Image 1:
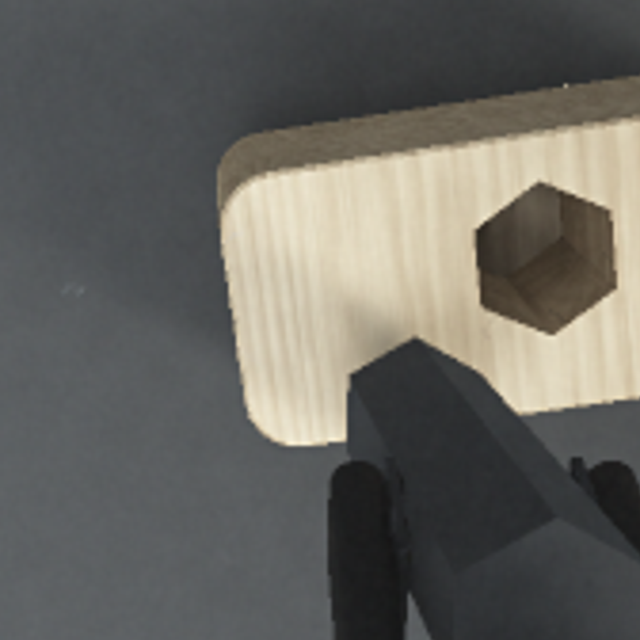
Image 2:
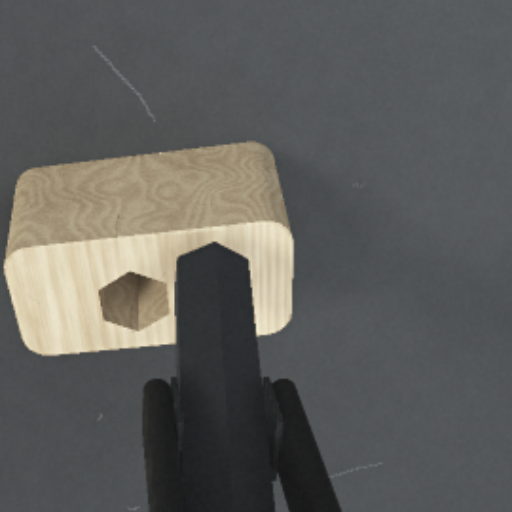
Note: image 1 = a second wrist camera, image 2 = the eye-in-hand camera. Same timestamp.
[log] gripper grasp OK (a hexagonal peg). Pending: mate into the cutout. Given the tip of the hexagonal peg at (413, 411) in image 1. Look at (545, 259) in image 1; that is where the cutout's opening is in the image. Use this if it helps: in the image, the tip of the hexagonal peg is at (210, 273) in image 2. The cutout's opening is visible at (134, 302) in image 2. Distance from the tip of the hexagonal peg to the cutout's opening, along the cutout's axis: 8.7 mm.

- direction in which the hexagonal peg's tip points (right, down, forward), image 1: [-0.05, -0.28, 0.96]
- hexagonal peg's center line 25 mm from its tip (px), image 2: (216, 361)
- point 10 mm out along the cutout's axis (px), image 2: (134, 331)
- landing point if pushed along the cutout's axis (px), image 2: (207, 248)
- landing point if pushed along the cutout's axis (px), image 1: (404, 390)
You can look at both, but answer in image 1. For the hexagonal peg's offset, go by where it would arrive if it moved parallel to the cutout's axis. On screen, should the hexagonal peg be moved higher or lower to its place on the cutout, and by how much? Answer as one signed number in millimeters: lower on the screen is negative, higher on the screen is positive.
+14.7 mm
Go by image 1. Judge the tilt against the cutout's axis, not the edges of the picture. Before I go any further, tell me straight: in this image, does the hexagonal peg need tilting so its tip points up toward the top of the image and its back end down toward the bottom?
Yes
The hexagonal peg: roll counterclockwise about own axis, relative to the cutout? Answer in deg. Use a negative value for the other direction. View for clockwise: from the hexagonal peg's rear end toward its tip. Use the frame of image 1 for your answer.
-8
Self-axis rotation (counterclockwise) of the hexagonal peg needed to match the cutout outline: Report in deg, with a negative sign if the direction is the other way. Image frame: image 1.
8
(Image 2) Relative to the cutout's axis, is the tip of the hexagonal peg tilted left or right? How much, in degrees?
2 degrees right
